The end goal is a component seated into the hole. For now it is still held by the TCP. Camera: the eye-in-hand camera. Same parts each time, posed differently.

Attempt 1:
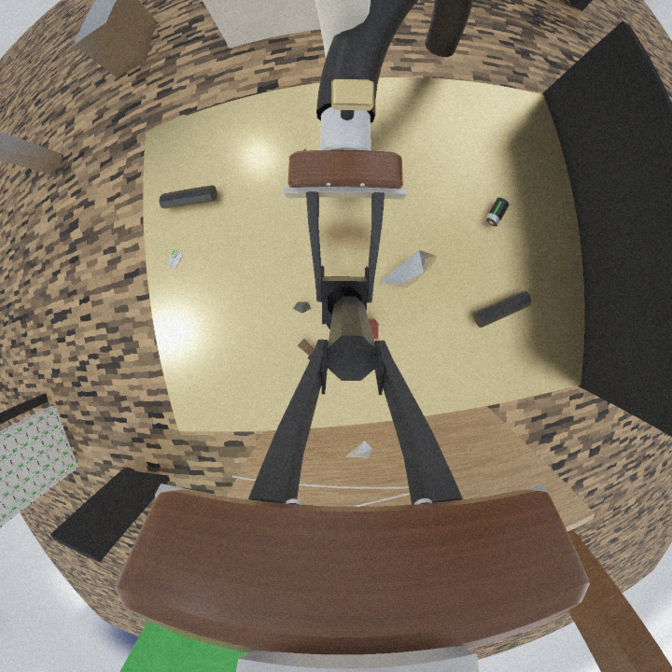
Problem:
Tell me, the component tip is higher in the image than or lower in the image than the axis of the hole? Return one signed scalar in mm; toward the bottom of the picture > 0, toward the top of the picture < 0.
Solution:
5
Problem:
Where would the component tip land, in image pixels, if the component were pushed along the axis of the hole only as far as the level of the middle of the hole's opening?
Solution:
[348, 308]

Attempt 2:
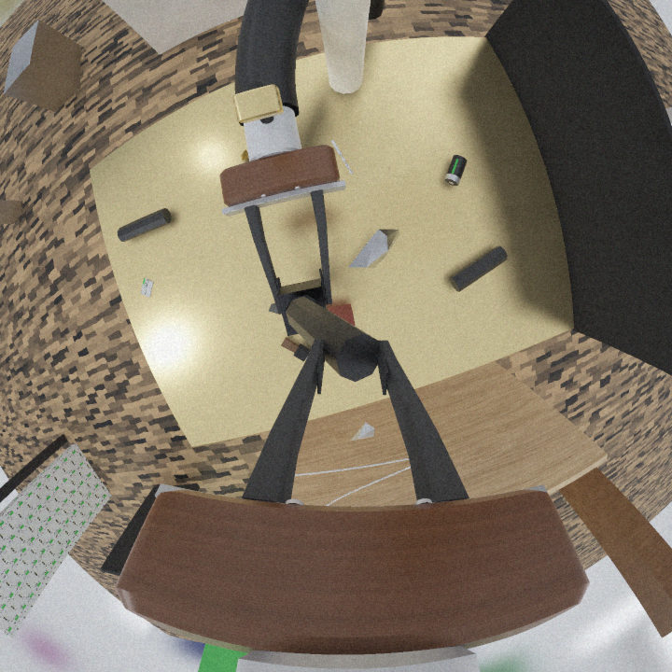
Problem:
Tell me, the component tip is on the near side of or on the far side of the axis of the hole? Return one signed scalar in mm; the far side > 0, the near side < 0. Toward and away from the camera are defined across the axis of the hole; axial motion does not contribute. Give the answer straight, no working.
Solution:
-4
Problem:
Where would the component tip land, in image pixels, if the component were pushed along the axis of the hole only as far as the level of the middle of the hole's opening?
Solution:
[302, 307]

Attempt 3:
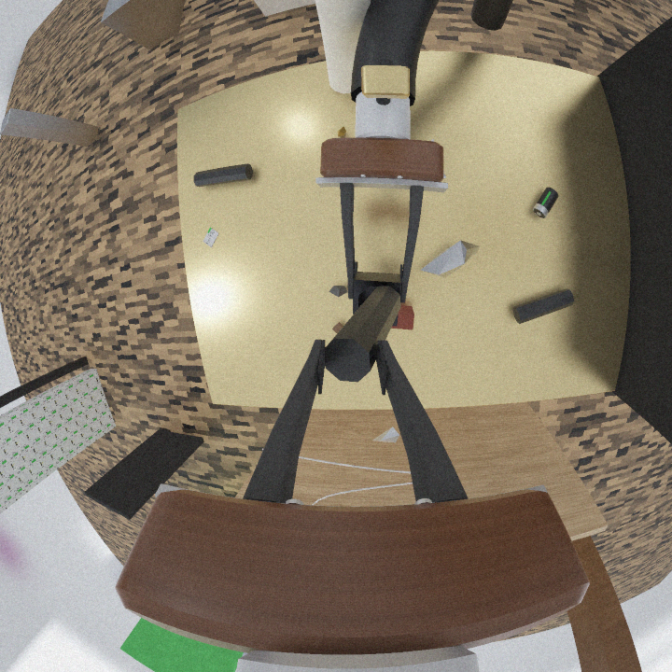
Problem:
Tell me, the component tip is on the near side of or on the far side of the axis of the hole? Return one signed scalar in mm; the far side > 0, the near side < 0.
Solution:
-5
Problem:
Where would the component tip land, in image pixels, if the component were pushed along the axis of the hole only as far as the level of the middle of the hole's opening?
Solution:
[385, 299]

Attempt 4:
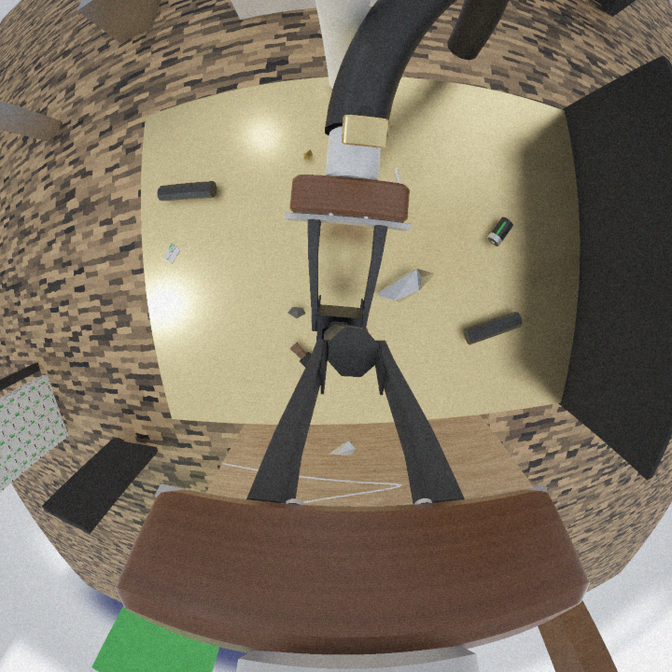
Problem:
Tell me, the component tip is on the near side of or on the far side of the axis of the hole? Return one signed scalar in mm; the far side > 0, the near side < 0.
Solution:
-5
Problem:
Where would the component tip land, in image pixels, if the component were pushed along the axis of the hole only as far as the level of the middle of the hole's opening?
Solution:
[338, 332]

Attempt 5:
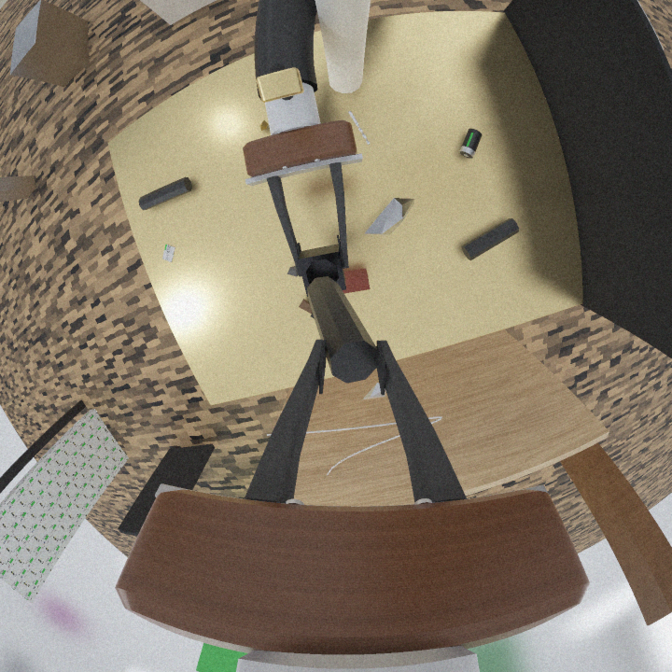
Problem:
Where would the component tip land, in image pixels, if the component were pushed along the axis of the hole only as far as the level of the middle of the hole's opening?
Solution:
[325, 274]
